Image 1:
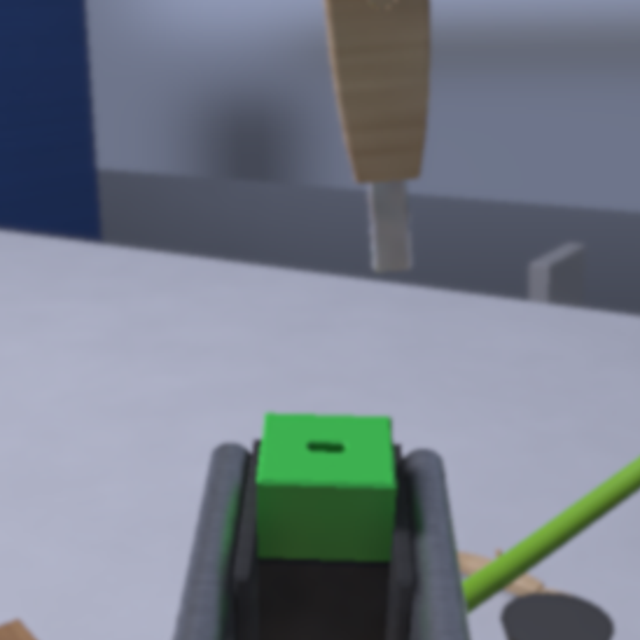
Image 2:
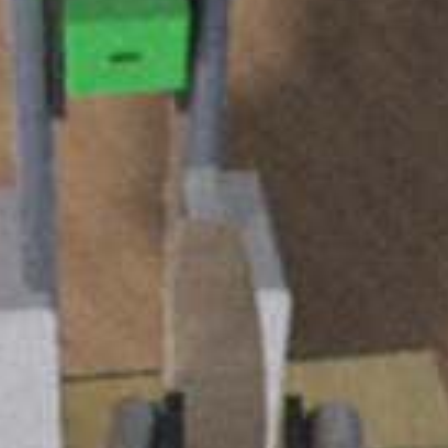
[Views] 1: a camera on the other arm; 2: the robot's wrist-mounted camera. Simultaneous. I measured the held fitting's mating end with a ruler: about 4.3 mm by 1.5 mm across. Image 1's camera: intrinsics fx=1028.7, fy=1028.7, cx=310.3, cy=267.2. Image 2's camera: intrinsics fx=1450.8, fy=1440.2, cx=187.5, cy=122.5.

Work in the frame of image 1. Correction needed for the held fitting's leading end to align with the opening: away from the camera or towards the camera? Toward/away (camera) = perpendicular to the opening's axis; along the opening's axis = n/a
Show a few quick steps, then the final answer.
Image 1: tip at (392, 268), opening at (327, 446)
Image 2: tip at (203, 171), opening at (127, 58)
Let g be the gap along the axis, d the offset away from image 1's camera, and s the offset to the right in image 1
s ≈ 6.6 mm
In image 1 it looks 19.5 mm out along the axis: 0.77 g + 0.64 d - 0.02 s = 19.5
In image 2 it looks 15.0 mm out along the axis: 0.69 g - 0.71 d + 0.12 s = 15.0
Solving: g = 23.3 mm, d = 2.6 mm
=> towards
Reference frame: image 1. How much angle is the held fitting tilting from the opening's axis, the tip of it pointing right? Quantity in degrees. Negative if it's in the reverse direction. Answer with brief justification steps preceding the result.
Tip at (392, 268)
20 mm back along its center line: (381, 89)
If it were straight, that would be at (403, 95)
The difference has a component of 21.6 px left
At about 9.89 px/mm, that's 21.6 / 9.89 = 2.2 mm
Its back end leans asin(2.2 / 20) = 6° that way, so its tip points right
=> 6
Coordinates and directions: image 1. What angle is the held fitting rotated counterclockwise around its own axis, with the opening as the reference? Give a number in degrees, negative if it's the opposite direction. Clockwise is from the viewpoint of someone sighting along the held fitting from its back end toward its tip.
3
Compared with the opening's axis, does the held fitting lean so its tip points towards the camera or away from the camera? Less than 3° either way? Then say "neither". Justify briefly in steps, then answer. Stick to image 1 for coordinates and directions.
If it were straight, the held fitting would be seen about 60° from end-on
It's seen about 66° from end-on
Its back end leans 66 - 60 = 6° away from the camera, so its tip points towards the camera
=> towards
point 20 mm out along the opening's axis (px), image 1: (331, 303)
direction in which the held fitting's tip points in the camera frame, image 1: [0.09, 0.91, 0.40]
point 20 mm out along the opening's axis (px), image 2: (145, 167)
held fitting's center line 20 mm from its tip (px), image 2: (210, 290)
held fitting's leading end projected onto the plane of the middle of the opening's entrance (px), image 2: (178, 42)
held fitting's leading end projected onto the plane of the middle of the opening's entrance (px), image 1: (382, 435)
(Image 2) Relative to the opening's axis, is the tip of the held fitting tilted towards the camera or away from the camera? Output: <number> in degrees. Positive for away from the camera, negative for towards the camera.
7
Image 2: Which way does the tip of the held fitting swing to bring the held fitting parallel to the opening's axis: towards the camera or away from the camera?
towards
